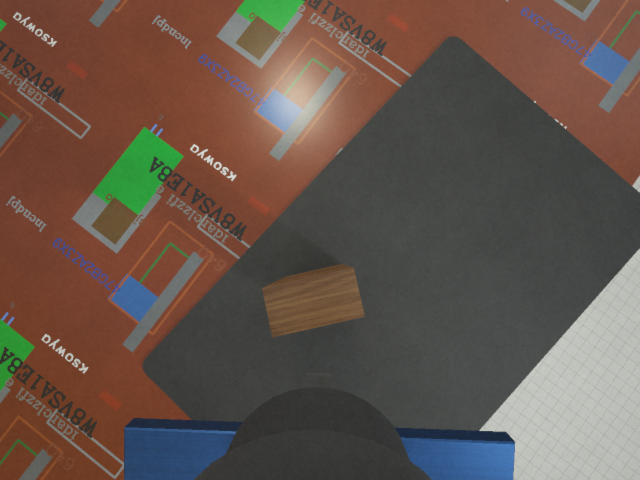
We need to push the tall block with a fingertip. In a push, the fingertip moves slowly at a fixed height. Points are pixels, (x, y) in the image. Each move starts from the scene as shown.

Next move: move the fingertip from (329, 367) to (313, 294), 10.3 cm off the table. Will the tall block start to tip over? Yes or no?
Yes

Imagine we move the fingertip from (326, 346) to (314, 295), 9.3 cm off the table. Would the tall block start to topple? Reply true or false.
true
